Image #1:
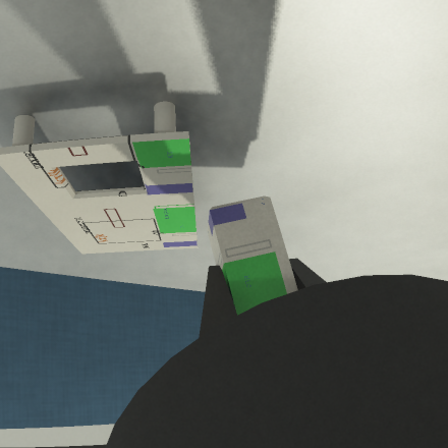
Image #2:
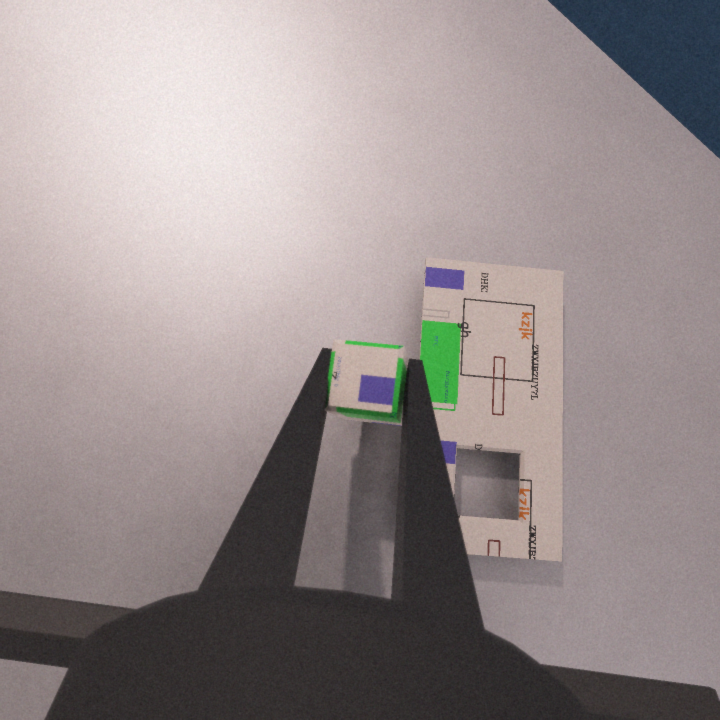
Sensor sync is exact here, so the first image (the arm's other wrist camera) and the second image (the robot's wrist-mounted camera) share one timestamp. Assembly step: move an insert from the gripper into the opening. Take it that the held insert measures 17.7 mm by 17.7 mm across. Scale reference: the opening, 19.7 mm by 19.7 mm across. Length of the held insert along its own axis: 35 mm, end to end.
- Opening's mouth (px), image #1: (103, 181)
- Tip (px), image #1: (236, 211)
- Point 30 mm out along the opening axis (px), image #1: (102, 296)
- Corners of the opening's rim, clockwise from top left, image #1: (55, 168), (136, 162), (145, 192), (75, 197)
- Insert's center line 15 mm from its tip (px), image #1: (249, 258)
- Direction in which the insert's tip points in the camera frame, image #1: [-0.23, -0.94, 0.27]
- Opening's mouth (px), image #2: (488, 483)
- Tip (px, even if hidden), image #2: (378, 394)
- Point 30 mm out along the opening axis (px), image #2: (523, 487)
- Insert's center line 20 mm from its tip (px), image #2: (370, 385)
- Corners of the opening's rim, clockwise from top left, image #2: (457, 447), (521, 453), (520, 520), (454, 515)
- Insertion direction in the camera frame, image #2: [-0.06, 0.20, 0.98]
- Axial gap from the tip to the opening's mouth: 1.9 mm
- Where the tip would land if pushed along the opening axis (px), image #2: (377, 394)
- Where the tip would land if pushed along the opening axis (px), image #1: (235, 205)
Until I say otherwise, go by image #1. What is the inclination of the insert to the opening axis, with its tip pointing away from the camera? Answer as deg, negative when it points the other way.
3
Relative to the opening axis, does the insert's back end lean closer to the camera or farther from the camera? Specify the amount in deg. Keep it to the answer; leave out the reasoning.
3 degrees closer
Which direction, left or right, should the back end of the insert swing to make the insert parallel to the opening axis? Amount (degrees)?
11 degrees left
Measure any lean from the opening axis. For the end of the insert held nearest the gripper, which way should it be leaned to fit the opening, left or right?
left
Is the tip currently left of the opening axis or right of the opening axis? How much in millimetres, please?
36.2 mm right
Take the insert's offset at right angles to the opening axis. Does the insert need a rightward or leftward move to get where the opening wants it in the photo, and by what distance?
Leftward, 36.2 mm
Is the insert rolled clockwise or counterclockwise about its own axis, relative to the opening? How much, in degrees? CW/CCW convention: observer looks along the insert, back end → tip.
3 degrees clockwise
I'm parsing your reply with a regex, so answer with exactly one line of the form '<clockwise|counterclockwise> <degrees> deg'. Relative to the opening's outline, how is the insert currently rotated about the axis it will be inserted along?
clockwise 3 deg
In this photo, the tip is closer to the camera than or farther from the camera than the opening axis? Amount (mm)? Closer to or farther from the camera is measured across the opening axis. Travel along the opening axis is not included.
22.0 mm farther
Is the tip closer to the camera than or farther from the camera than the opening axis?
Farther
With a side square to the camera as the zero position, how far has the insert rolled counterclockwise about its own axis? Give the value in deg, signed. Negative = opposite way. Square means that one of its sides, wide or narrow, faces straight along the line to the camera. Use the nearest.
-11
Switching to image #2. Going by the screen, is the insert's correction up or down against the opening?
The correction is down on the screen.
